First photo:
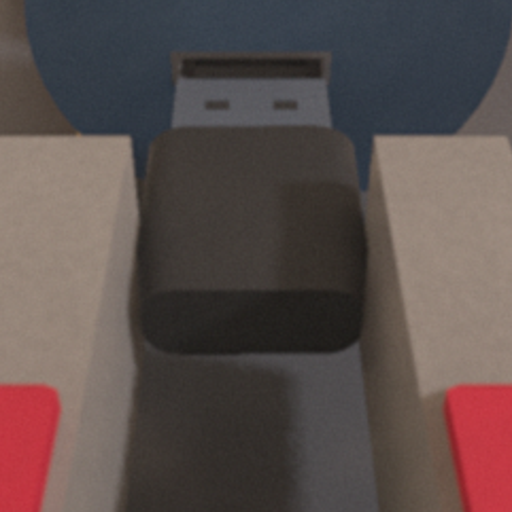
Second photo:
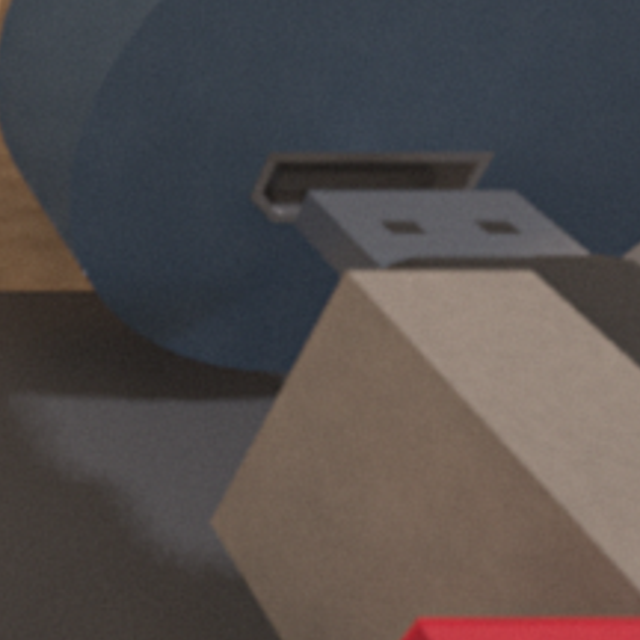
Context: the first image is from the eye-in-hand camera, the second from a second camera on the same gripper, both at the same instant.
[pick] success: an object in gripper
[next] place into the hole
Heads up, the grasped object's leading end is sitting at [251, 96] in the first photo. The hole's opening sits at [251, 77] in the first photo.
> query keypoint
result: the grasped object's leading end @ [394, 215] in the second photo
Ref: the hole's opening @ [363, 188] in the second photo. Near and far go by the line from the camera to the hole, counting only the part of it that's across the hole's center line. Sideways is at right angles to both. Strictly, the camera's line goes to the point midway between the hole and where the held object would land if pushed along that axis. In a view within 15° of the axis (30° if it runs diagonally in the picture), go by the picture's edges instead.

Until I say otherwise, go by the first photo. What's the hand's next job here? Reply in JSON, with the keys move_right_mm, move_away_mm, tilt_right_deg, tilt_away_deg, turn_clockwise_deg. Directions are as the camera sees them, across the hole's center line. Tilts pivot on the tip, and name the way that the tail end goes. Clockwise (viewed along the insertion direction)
{"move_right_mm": 0.0, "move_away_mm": 0.1, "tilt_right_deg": 0, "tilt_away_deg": 0, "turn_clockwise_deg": 0}
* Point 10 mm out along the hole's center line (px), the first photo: [251, 141]
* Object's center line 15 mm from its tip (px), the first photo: [251, 206]
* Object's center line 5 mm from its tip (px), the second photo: [442, 261]
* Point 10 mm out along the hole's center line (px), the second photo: [456, 278]
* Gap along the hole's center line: 3 mm
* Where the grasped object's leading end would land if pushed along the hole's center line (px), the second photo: [364, 186]
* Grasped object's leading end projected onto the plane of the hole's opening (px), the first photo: [251, 76]
